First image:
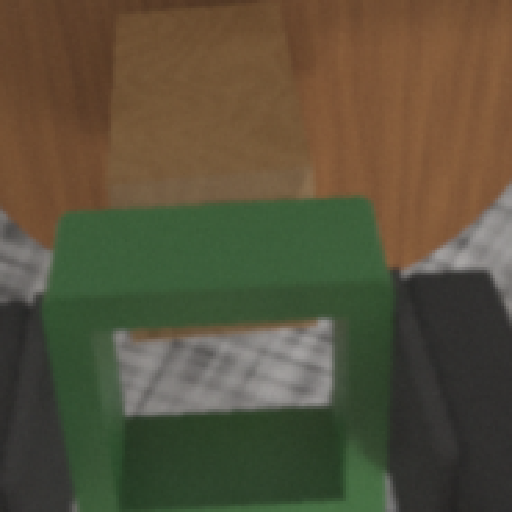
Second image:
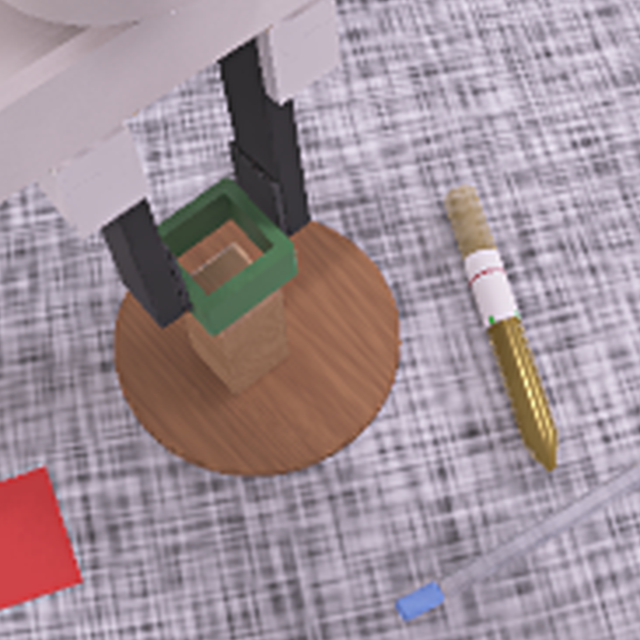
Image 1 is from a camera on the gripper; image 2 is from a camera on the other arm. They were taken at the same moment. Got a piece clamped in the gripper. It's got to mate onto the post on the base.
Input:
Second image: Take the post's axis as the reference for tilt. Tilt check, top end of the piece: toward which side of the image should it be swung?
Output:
Right
